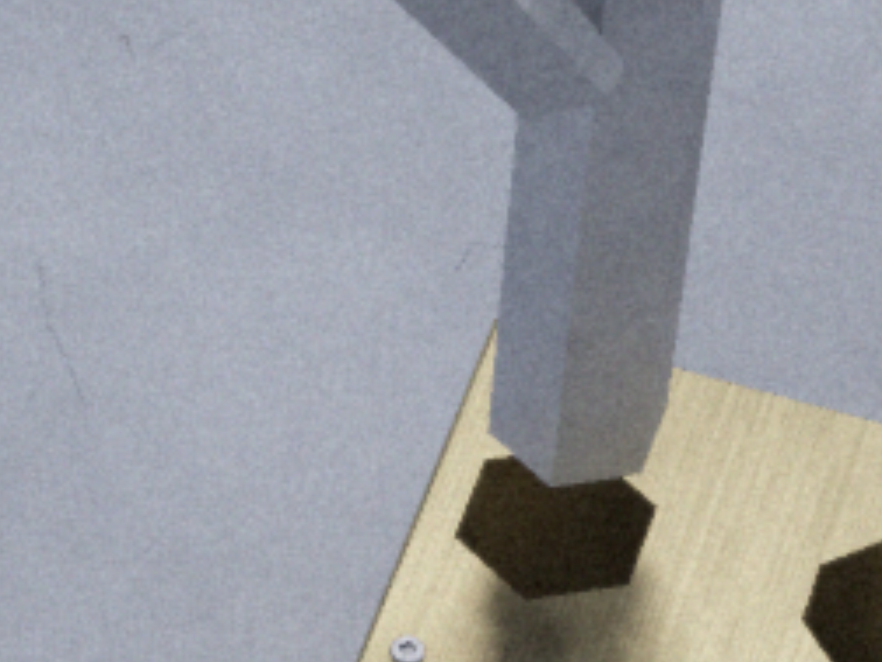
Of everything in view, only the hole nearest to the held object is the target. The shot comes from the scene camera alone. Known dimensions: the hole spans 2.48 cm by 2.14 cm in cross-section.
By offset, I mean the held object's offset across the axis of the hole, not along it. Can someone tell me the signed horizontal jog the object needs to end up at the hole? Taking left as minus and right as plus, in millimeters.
-1.1 mm
